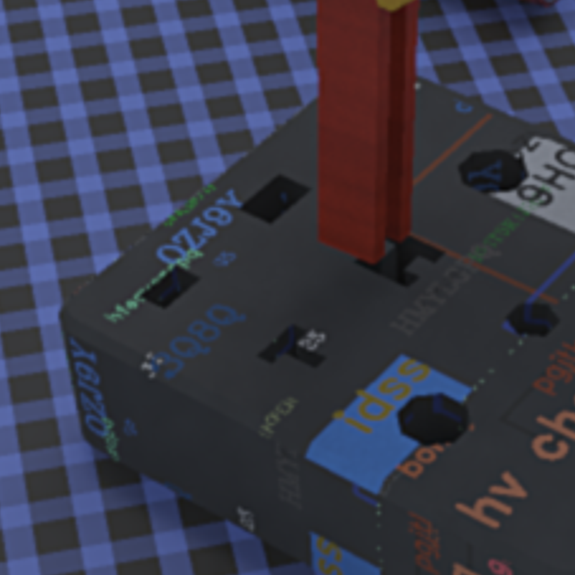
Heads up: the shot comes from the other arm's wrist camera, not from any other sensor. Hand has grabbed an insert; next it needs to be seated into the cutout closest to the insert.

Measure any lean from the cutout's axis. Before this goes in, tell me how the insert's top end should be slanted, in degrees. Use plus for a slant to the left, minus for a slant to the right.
+2°
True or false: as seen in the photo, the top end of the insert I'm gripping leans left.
False
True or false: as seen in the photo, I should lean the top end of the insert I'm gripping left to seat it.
True
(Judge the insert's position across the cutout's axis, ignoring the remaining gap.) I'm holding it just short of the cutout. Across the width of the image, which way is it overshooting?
To the left.
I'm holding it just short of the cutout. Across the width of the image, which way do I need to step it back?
To the right.
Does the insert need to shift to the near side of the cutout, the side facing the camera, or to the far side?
far
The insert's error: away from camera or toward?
Toward the camera.
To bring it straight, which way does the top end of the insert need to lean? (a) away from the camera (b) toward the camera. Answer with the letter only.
b
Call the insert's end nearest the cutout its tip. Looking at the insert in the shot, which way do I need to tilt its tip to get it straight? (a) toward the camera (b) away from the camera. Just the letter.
b
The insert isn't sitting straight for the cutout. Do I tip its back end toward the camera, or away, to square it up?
Toward
